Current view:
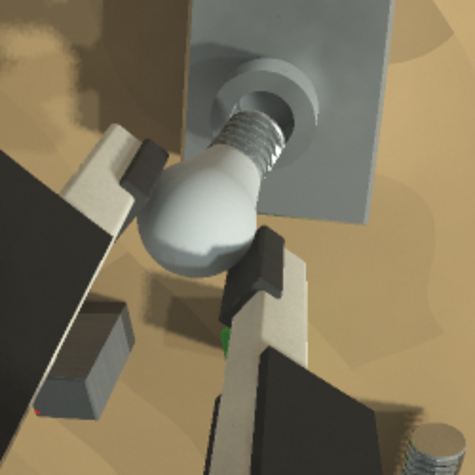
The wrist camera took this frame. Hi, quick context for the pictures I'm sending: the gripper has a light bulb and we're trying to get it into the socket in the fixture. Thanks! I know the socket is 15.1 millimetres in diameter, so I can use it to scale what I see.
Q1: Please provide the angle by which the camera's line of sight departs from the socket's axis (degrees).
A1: 20 deg
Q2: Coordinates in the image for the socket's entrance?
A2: (262, 121)
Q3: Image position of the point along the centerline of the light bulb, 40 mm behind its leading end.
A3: (170, 256)
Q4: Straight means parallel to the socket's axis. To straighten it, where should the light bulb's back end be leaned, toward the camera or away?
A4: It should be leaned toward the camera.
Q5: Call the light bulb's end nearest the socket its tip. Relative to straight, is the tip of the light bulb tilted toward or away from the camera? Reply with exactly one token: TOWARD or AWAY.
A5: TOWARD
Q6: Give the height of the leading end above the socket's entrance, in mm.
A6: 11 mm
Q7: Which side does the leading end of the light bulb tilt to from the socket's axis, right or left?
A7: Right
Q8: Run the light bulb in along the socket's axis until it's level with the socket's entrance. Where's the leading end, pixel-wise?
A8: (262, 118)
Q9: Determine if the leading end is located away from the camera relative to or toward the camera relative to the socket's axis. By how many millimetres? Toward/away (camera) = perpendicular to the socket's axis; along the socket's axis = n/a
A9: Toward, 1 mm
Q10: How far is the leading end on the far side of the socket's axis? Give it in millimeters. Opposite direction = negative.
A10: -1
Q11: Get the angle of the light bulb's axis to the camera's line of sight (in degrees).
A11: 46 deg
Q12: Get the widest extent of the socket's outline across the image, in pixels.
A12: 64 px
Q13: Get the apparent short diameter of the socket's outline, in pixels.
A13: 59 px
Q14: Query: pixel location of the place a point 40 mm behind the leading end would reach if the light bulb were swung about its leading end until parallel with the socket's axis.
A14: (228, 208)
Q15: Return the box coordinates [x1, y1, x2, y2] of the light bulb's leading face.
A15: [230, 108, 284, 156]
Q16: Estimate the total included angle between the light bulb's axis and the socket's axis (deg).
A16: 26 deg
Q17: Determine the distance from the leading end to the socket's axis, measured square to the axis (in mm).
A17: 1 mm
